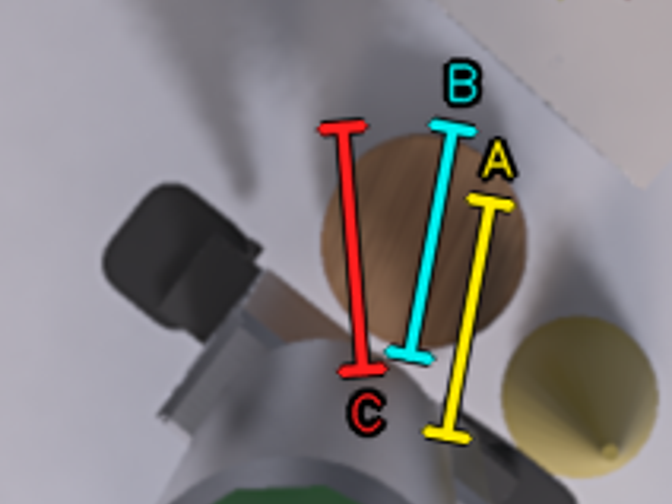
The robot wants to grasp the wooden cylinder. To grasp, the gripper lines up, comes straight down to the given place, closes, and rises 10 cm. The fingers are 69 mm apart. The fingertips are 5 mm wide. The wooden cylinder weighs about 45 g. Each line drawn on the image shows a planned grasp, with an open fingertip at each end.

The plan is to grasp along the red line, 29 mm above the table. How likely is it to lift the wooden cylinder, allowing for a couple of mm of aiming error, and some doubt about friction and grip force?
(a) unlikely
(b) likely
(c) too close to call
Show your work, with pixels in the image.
Open fingertips: (342, 127) and (362, 370)
Way in: clear.
Between the pads: nothing. They close 3 mm short of it.
Answer: a
